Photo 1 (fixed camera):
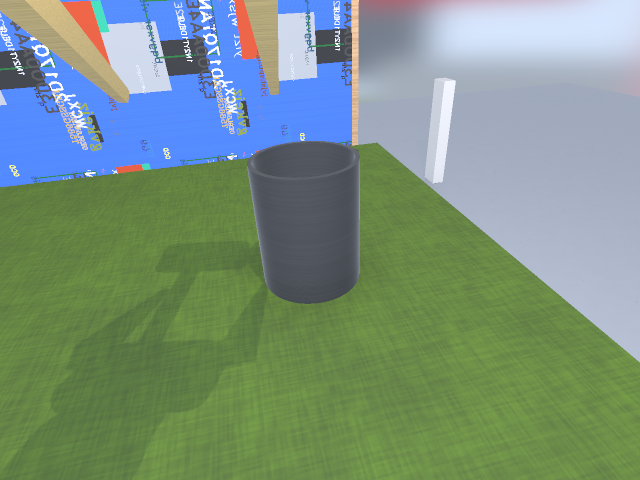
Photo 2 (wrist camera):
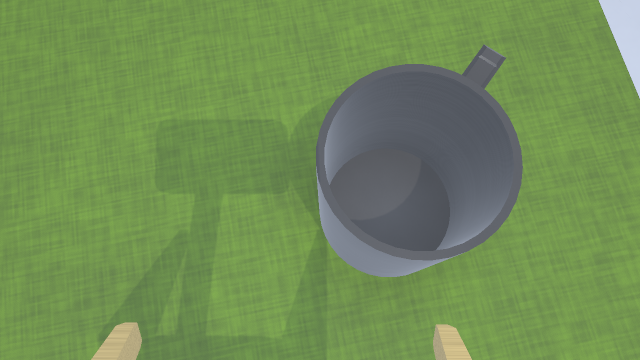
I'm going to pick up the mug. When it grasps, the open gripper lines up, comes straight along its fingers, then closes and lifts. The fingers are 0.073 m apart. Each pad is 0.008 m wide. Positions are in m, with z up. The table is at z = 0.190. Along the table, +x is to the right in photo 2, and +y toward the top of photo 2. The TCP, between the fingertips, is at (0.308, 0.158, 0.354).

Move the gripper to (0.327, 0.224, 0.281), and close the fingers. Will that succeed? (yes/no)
yes
